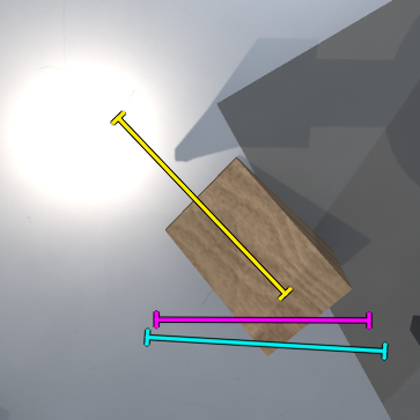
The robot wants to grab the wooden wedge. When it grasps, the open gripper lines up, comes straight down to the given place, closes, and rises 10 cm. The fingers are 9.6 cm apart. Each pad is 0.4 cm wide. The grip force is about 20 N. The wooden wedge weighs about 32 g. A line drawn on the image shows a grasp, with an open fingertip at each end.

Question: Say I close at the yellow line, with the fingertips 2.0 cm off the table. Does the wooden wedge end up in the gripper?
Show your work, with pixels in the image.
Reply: Open fingertips: (118, 118) and (285, 293)
Way in: a finger hits the wooden wedge at (297, 313).
Answer: No
